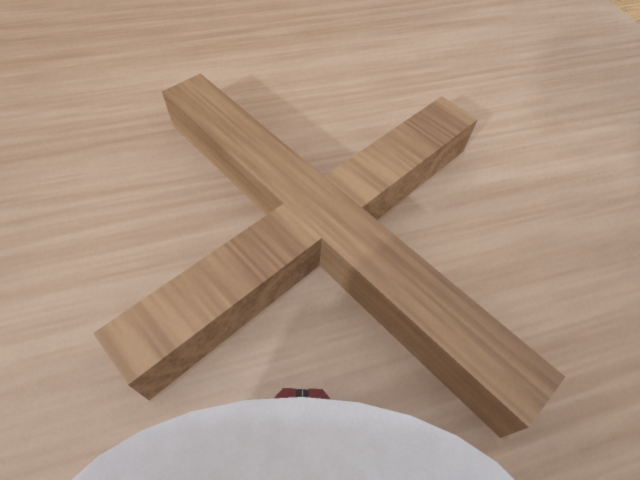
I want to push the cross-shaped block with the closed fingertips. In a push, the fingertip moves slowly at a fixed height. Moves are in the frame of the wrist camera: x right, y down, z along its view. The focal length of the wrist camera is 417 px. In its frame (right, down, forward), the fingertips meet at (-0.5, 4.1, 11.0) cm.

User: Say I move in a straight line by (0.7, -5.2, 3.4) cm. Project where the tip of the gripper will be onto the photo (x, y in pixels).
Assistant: (326, 209)

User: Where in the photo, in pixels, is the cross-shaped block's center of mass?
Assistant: (321, 220)

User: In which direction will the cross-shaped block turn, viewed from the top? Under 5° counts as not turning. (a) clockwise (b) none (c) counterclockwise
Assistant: b
